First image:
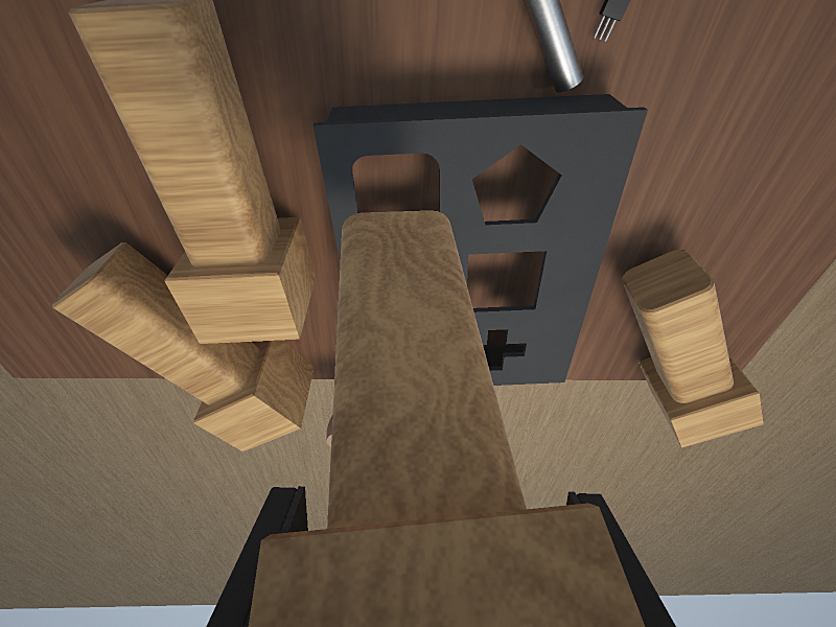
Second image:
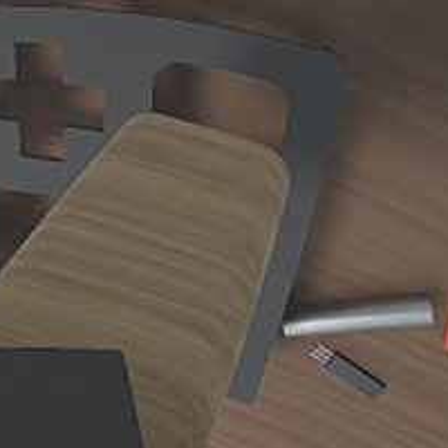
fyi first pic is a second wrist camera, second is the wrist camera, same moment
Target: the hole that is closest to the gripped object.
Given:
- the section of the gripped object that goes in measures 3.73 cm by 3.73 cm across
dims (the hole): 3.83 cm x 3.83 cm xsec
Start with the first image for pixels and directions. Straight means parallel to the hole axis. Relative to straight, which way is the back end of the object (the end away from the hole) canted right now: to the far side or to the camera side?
Far side

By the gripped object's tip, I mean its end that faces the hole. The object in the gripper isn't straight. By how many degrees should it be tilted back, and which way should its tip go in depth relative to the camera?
4°, tip away from the camera

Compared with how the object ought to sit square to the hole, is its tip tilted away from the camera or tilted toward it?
Toward it

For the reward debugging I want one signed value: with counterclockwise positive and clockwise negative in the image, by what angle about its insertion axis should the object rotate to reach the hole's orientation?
3°

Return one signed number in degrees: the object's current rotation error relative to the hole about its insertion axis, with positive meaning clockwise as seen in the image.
3

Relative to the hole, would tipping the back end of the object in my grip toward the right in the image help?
No

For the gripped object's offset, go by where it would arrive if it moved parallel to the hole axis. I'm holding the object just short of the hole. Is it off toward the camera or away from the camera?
It's off toward the camera.

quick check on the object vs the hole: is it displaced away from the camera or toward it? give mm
toward the camera, 1.3 mm
